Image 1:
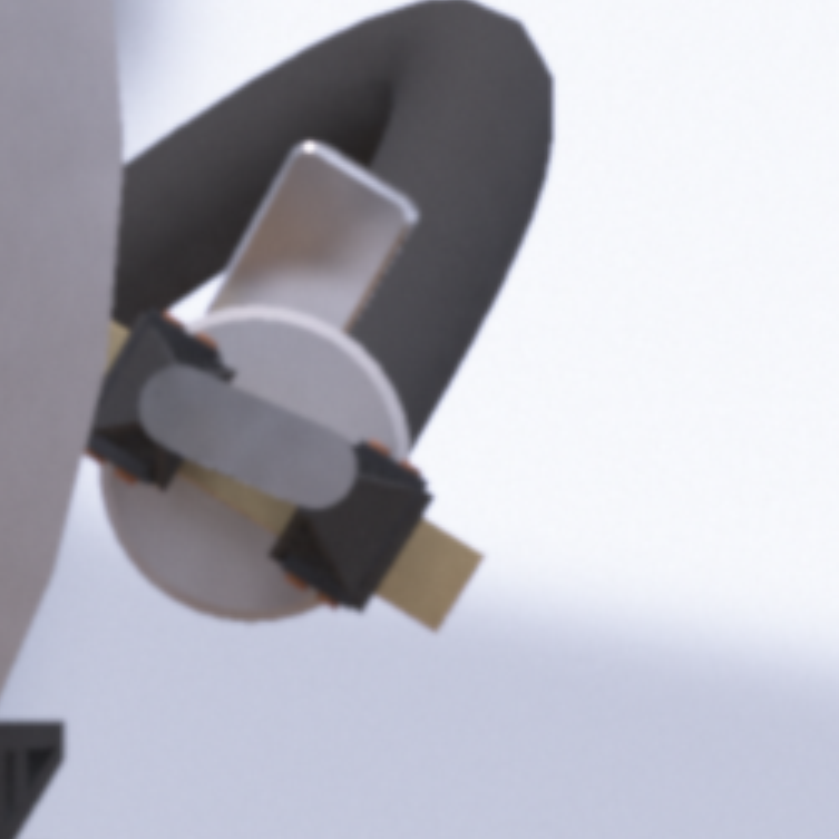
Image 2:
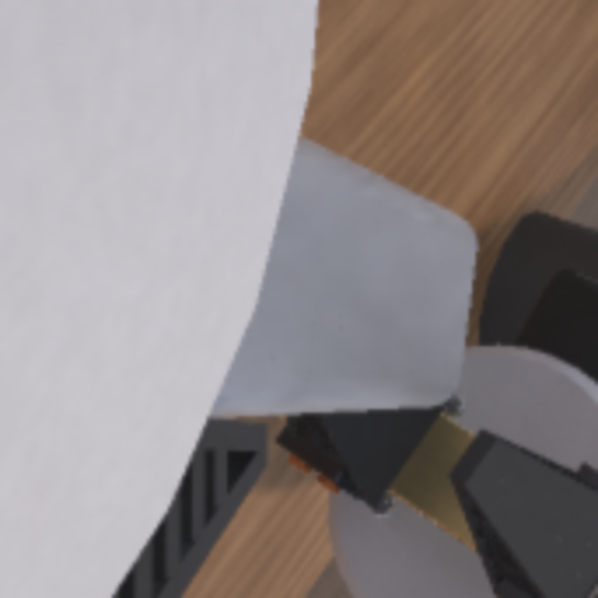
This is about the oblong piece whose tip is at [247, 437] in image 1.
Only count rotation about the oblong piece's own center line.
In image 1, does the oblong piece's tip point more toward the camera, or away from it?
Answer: toward
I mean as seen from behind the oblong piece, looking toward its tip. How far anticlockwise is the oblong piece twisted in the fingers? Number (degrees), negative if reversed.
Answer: -7.9
